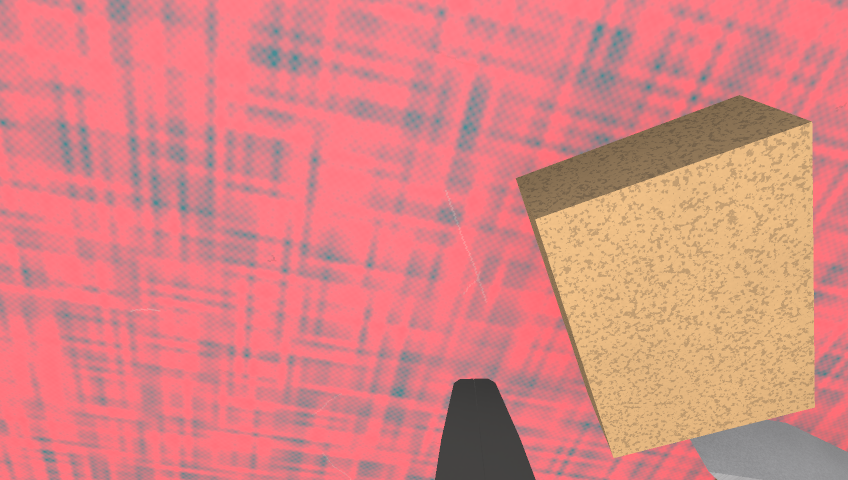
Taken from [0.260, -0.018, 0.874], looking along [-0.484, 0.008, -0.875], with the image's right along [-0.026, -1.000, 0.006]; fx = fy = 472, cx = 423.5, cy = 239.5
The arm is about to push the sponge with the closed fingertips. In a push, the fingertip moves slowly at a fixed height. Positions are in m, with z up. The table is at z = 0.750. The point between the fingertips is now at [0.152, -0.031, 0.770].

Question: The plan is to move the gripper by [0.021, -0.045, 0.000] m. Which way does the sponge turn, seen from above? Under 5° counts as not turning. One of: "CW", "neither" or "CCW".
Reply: neither

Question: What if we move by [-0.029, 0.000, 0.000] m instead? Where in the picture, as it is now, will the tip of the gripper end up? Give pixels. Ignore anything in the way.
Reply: [471, 446]

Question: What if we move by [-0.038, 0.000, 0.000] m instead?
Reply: [470, 464]
